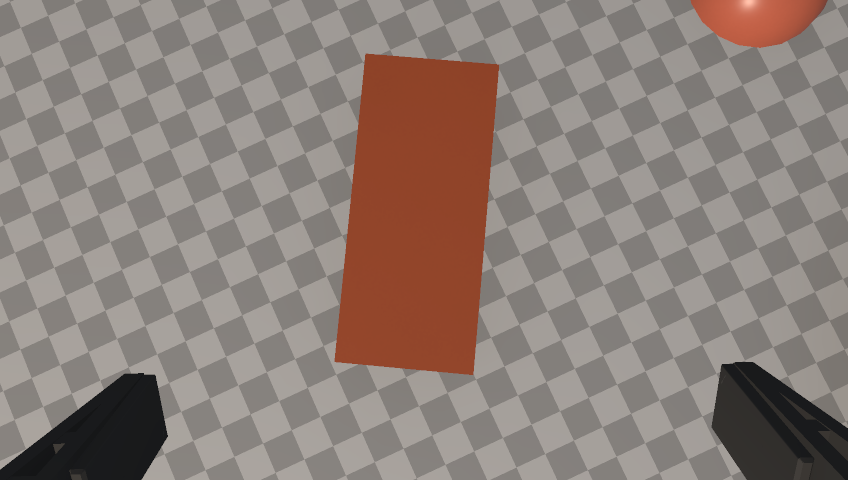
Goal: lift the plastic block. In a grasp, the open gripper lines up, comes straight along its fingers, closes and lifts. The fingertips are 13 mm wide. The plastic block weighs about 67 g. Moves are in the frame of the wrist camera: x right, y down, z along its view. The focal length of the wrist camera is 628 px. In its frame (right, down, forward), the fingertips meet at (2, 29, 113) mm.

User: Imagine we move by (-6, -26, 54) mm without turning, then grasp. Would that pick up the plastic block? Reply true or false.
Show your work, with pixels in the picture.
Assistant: Open fingertips: (222, 253) and (595, 245)
Their height above the table: 33 mm
Way in: clear.
Between the pads: nothing. They close 10 mm short of it.
Answer: false

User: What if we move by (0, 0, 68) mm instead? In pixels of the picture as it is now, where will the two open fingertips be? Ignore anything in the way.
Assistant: (261, 342) and (604, 335)
